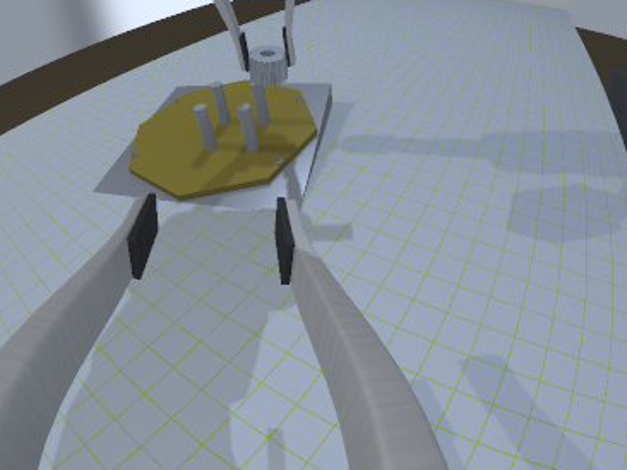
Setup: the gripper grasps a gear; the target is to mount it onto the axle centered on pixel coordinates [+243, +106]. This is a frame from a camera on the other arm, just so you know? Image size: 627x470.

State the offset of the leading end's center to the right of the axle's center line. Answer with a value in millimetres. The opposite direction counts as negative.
20.8
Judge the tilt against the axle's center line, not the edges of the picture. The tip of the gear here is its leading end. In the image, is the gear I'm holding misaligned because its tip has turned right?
No
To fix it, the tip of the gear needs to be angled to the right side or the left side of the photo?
It needs to be angled to the right side.
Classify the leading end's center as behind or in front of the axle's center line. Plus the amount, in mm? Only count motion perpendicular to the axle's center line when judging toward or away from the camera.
Unclear from this view: probably between 20.0 mm behind and 30.0 mm behind. I'd look again from closer, or from another side.
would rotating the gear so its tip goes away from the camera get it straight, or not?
no
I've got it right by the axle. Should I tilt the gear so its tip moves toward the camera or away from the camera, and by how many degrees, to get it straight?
Tip toward the camera, 5°
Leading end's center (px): (268, 76)
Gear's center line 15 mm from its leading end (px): (267, 57)
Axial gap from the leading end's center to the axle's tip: 6.3 mm
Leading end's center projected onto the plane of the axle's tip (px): (270, 84)
